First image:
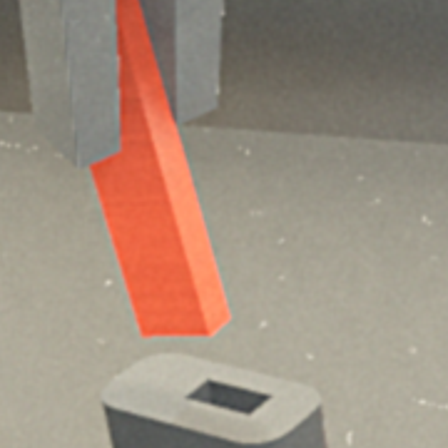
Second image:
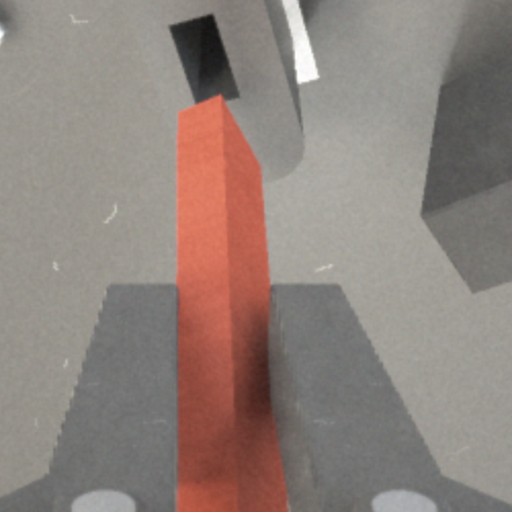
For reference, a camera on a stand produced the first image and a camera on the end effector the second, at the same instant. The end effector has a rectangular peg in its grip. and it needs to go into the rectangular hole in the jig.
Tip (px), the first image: (185, 327)
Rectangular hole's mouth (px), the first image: (228, 396)
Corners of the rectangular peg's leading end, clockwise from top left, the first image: (141, 336), (161, 318), (229, 318), (210, 336)
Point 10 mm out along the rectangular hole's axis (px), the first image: (220, 348)
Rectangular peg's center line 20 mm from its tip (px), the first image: (155, 224)
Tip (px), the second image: (220, 139)
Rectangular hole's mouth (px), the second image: (205, 62)
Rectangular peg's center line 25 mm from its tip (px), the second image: (224, 255)
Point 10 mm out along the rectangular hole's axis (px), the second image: (203, 91)
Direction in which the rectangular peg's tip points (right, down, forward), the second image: [0.00, -0.70, 0.71]
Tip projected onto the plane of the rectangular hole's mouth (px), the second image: (220, 98)
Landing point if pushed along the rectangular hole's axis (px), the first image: (196, 390)
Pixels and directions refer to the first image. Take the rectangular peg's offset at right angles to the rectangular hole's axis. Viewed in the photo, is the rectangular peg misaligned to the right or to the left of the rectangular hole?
Left
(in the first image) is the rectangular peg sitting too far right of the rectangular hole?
no
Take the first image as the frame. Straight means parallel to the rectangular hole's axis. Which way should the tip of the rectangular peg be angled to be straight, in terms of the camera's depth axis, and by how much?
Away from the camera, 6°
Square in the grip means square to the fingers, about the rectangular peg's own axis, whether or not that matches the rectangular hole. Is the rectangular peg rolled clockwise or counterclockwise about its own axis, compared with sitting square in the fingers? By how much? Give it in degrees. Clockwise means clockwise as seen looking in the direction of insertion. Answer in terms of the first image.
26 deg counterclockwise
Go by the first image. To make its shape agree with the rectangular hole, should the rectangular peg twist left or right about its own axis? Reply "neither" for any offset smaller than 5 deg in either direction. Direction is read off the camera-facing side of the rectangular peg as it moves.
Left
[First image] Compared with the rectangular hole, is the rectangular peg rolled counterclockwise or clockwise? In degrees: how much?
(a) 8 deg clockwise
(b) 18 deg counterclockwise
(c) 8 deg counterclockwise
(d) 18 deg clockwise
c
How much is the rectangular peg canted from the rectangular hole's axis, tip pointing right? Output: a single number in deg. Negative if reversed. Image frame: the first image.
6
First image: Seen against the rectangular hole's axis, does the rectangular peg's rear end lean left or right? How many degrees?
6 deg left
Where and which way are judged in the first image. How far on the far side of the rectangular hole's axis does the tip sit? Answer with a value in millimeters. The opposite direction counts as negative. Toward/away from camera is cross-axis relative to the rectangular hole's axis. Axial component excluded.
4
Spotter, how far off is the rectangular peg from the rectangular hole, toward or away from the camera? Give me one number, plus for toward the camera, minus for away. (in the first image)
-4 mm
